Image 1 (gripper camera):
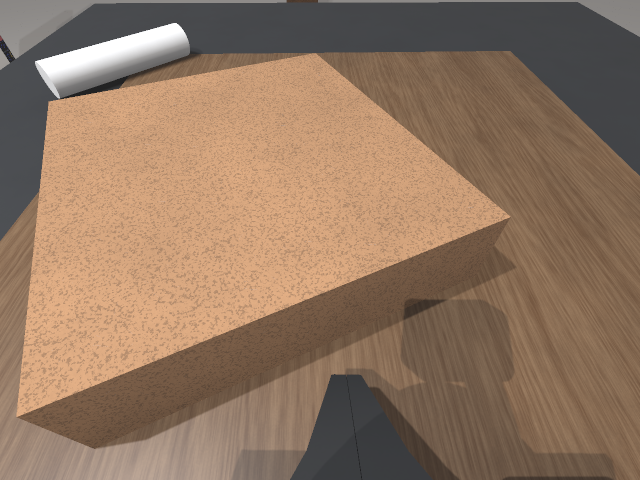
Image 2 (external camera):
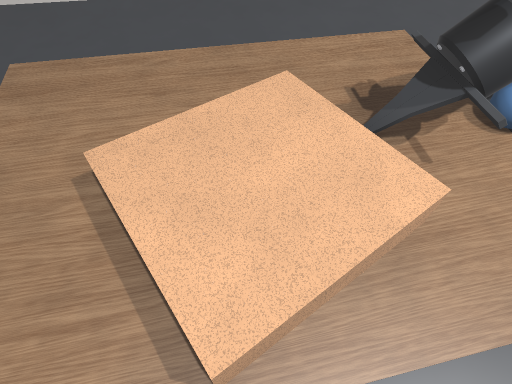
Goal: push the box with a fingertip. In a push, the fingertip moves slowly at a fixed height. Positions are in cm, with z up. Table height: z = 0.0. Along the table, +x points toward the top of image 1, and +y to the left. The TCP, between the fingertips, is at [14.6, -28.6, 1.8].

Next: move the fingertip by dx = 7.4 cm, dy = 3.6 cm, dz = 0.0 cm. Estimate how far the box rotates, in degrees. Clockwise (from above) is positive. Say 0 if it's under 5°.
0

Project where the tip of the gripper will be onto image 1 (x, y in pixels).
[271, 236]

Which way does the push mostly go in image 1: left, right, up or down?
up

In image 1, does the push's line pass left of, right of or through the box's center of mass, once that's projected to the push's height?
Through it

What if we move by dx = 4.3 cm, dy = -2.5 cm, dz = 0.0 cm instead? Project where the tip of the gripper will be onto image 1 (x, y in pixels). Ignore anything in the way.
[393, 286]
